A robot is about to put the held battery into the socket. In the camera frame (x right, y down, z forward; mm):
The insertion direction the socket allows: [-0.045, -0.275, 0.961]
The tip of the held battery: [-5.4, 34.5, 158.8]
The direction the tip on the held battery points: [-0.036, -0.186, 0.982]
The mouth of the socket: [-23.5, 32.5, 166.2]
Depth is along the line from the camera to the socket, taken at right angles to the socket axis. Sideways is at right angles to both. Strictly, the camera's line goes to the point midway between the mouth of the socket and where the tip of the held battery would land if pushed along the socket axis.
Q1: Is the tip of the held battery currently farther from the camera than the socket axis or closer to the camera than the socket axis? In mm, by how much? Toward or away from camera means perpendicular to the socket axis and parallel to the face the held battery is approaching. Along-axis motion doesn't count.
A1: closer, 1.9 mm

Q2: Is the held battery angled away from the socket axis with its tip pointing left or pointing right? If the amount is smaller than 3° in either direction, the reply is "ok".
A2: ok

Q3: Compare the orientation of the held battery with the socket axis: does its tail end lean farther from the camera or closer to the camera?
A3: closer

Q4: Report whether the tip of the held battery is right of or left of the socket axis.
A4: right
